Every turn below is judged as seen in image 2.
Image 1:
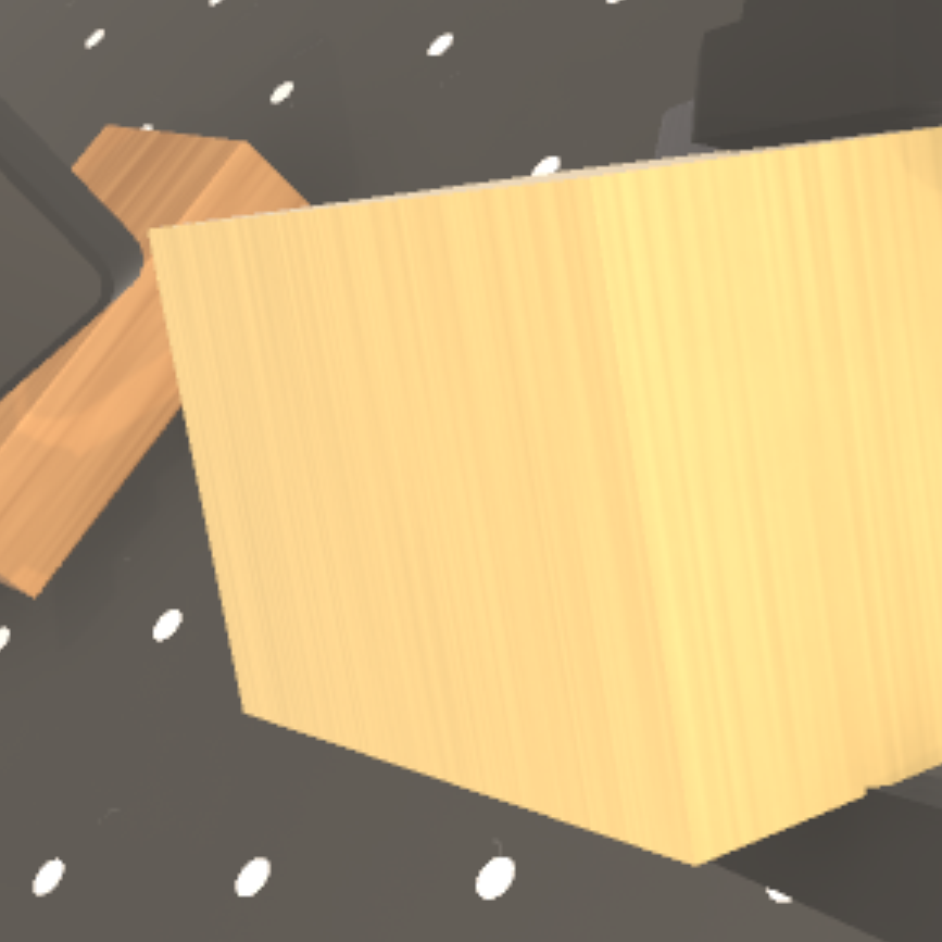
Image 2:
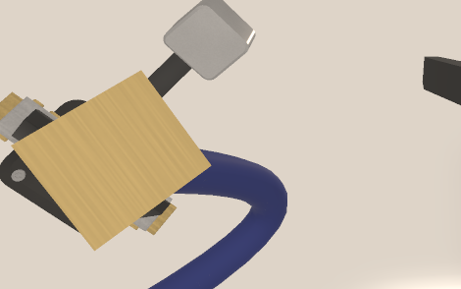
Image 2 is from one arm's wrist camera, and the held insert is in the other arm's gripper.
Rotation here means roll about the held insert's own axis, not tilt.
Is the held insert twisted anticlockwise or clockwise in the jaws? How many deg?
15° clockwise
